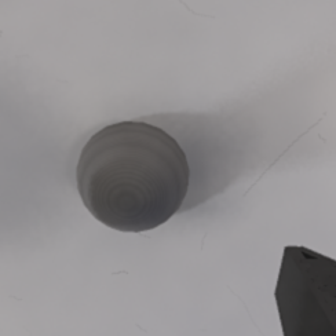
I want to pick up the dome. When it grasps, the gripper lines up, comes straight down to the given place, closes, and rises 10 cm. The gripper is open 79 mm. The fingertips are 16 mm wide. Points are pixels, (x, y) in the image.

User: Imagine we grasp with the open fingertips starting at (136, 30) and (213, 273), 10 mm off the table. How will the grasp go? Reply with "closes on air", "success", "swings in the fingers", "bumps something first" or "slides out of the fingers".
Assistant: slides out of the fingers
